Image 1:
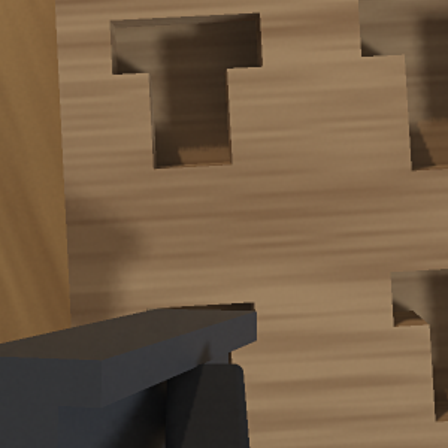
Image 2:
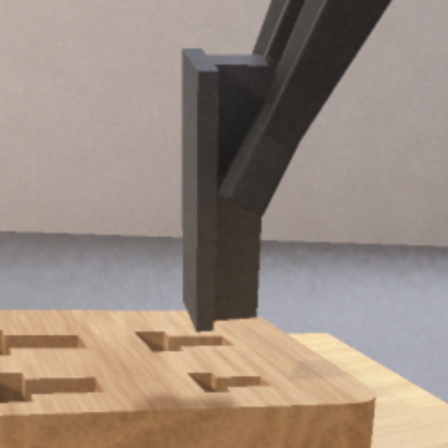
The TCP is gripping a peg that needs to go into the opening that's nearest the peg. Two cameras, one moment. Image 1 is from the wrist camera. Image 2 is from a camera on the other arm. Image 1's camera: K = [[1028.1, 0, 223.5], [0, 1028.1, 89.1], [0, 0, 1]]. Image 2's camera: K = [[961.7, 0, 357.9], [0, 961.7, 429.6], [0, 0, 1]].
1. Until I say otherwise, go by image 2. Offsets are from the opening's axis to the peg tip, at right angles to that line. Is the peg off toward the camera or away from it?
toward
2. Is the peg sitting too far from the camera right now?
No
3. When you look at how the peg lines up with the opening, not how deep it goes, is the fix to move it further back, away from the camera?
Yes
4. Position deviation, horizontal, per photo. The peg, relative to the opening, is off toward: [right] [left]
Left
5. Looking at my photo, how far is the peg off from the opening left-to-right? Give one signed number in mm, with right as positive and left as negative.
-3.4 mm
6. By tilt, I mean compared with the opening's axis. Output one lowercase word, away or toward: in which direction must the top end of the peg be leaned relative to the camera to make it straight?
away
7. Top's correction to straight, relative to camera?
18° away from the camera.
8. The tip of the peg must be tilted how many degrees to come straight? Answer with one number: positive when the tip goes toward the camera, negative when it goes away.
+18°
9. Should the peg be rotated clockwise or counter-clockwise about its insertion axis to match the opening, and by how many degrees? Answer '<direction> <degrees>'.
counter-clockwise 2
